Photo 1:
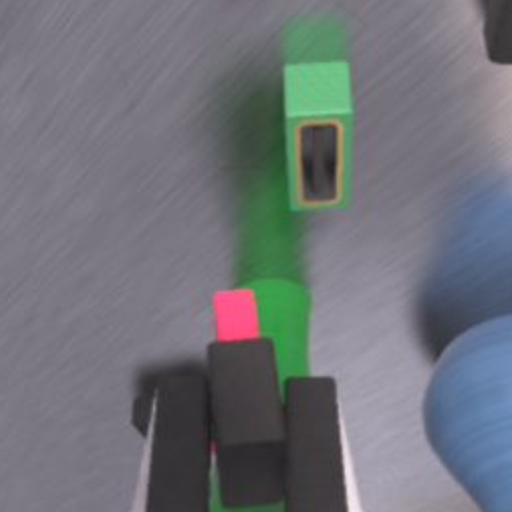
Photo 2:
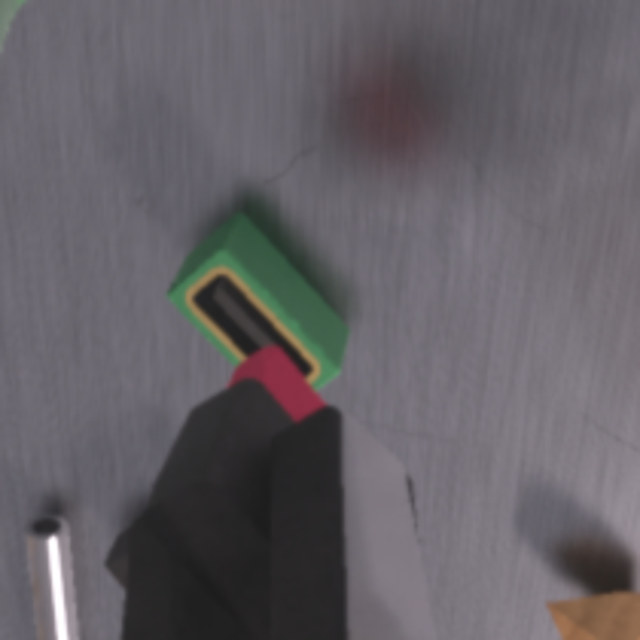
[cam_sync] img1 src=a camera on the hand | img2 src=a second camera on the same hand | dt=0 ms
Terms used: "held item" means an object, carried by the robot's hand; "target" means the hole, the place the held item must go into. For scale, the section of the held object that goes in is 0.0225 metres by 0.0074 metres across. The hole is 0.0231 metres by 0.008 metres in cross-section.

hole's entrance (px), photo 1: [319, 164]
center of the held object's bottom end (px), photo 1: [233, 325]
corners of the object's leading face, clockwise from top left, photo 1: [213, 291], [253, 288], [252, 356], [216, 359]
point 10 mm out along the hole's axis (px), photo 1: [320, 199]
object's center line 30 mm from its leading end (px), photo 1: [250, 462]
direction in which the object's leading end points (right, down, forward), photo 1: [-0.11, -0.87, 0.49]
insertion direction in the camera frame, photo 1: [0.00, -0.88, 0.48]
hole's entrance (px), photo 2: [253, 334]
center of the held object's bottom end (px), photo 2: [306, 416]
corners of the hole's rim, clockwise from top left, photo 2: [188, 298], [222, 269], [317, 369], [282, 395]
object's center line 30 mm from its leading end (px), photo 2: [251, 559]
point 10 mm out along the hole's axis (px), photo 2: [242, 362]
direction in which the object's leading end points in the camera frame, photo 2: [0.24, -0.62, 0.75]
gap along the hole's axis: 43.4 mm
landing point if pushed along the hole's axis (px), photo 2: [344, 279]
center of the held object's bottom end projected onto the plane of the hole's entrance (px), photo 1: [235, 162]
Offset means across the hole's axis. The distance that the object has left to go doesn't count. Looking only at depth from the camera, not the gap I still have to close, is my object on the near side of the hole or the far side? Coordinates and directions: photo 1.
It's on the near side.
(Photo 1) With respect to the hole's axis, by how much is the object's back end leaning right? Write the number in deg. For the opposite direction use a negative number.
6
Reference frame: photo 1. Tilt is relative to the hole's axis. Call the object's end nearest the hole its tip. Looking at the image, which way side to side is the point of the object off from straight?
Left
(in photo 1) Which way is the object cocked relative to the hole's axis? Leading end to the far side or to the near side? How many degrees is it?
0°
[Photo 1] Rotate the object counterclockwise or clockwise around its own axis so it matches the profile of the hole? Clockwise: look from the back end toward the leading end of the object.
counterclockwise
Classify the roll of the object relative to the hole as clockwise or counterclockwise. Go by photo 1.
clockwise
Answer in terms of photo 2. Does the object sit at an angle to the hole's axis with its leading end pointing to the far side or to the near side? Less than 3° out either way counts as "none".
near side
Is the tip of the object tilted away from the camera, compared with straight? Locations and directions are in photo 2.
No
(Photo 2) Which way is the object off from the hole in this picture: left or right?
right
